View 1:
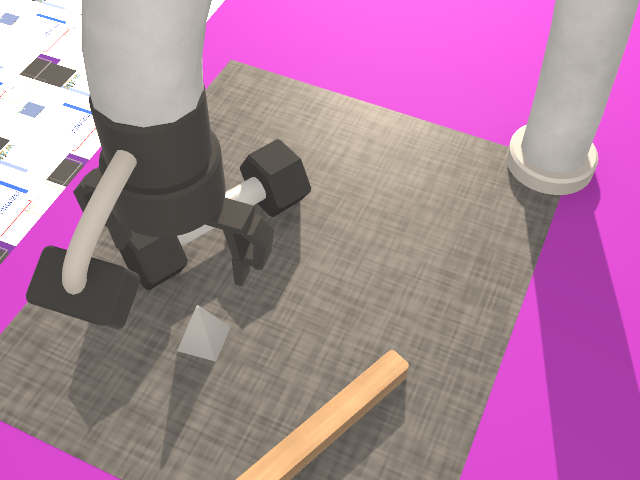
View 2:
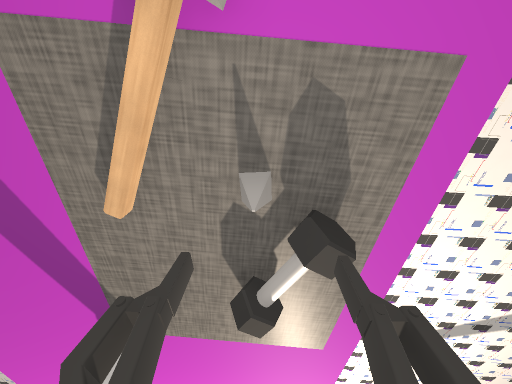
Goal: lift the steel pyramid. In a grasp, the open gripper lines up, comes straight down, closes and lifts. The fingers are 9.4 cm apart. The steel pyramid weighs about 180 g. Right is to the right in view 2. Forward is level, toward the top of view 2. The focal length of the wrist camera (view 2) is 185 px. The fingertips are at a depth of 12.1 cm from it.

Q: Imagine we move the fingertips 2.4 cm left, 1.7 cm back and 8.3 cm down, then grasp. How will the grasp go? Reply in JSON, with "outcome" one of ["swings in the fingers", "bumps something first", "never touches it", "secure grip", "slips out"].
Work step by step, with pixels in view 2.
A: Open fingertips: (199, 212) and (284, 213)
Their height above the table: 2.1 cm
Way in: clear.
Between the pads: nothing. They close 0.3 cm to the side of it.
Answer: {"outcome": "never touches it"}

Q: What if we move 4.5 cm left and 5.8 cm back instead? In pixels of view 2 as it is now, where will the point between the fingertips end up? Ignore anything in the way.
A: (206, 312)

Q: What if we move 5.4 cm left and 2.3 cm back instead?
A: (187, 282)
